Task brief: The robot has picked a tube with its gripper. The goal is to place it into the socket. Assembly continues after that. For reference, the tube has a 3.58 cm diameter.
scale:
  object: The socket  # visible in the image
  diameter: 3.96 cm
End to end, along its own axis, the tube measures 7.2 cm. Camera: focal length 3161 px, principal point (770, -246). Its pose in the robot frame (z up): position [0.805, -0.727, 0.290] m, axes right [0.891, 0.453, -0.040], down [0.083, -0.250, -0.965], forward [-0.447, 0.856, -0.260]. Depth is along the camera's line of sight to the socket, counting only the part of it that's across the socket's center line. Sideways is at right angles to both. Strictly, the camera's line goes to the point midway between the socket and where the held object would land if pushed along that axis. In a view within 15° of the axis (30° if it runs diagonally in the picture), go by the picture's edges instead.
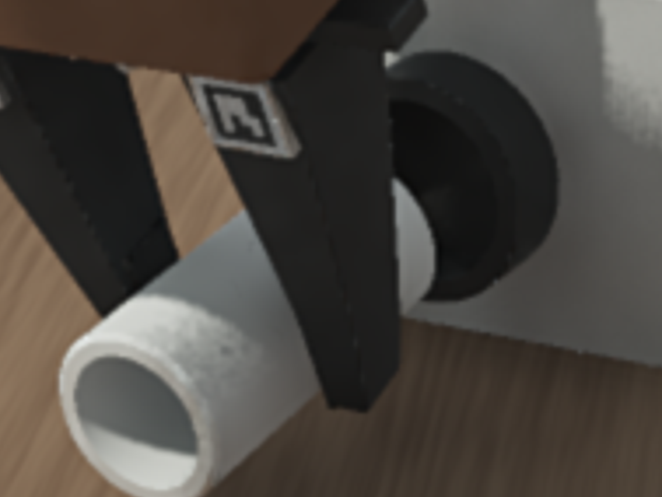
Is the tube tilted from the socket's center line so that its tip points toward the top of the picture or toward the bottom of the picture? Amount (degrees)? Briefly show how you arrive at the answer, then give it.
Tip at (358, 233)
50 mm back along its center line: (207, 361)
If it were straight, that would be at (206, 336)
The difference has a component of 22.1 px toward the bottom of the picture
At about 5.4 px/mm, that's 22.1 / 5.4 = 4.1 mm
Its tail end leans asin(4.1 / 50) = 5° that way, so its tip points toward the top of the picture
=> 5 degrees up
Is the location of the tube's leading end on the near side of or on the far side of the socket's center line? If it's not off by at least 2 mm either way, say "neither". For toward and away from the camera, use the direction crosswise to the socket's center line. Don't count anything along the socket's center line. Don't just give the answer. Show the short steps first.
Tip at (358, 233), socket at (415, 190)
Gap along the axis ≈ 20.8 mm
Pushed straight in, it lands at (415, 195)
Its miss has a component of 2.0 px to the far side
Scale that way ≈ 3.76 px/mm
Offset = 2.0 / 3.76 = 0.5 mm
=> neither
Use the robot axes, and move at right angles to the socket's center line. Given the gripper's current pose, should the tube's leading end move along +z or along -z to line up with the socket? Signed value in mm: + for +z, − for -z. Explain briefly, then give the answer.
Move toward the bottom of the picture ≈ -0.8 mm, along [0.59, 0.00, -0.81]
Move to the far side ≈ -0.5 mm, along [-0.81, 0.00, -0.59]
z: -0.8 × -0.81 + -0.5 × -0.59 = 0.9 mm
=> 0.9
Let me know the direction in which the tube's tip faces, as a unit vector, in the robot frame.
[0.01, 0.99, 0.11]
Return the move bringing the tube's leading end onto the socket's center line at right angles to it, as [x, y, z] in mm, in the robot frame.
[0.0, 0.0, 0.9]
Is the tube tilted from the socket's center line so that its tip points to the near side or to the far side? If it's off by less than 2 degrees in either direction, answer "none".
near side
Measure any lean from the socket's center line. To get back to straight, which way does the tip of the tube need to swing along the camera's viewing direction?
Away from the camera
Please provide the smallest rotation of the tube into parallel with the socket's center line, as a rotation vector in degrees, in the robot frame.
[-6, 0, 1]
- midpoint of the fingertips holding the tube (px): (268, 371)
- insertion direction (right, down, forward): [0.45, -0.25, 0.86]
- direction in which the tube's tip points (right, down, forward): [0.45, -0.35, 0.82]
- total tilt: 6 degrees
